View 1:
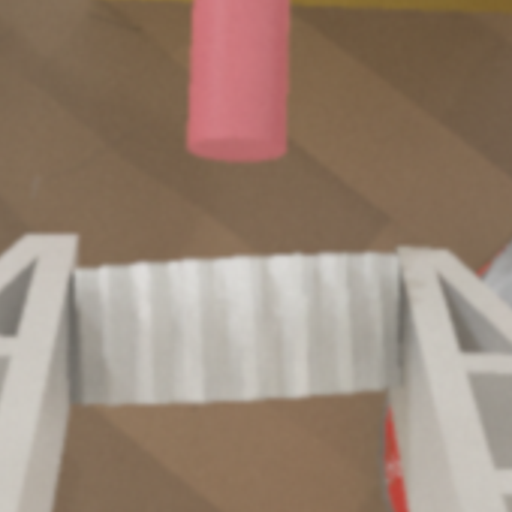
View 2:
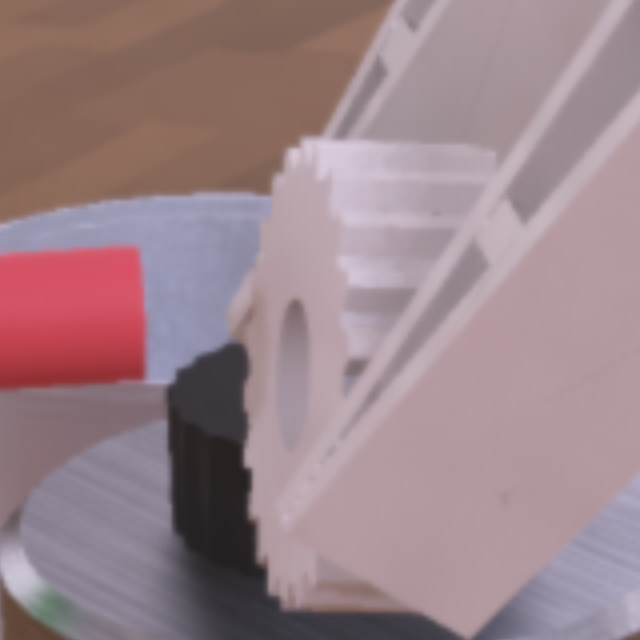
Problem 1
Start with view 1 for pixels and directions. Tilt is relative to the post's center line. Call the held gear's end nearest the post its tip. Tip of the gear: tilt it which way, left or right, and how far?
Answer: 5° to the right
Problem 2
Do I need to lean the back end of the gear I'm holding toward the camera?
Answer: Yes.
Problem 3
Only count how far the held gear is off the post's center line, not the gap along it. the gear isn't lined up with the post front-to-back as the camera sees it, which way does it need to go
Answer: forward, toward the camera
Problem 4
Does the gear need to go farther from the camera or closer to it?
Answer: Closer to the camera, by 5.1 mm.
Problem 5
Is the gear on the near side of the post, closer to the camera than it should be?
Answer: No
